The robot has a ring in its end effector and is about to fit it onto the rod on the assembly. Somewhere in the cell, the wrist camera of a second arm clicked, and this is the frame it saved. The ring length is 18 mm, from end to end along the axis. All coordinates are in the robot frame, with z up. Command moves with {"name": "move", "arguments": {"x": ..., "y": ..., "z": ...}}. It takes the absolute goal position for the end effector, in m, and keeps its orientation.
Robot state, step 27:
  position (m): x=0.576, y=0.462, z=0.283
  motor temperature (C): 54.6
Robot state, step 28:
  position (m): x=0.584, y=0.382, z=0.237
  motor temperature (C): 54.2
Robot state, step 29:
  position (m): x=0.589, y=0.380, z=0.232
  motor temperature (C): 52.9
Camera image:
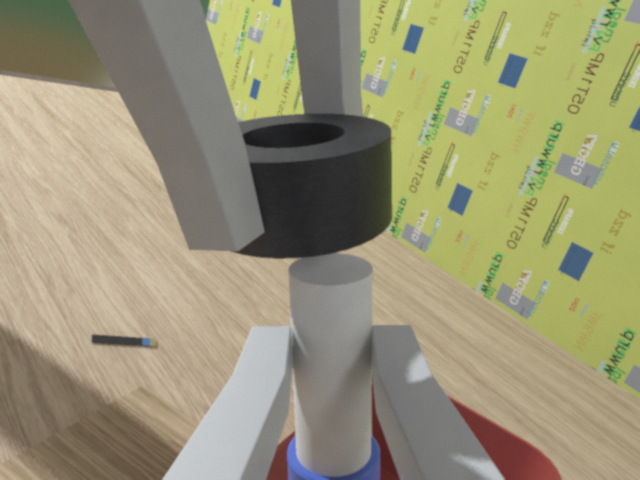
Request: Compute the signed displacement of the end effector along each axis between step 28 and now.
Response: x=0.005, y=-0.002, z=-0.005

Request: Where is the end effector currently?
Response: x=0.589, y=0.380, z=0.232
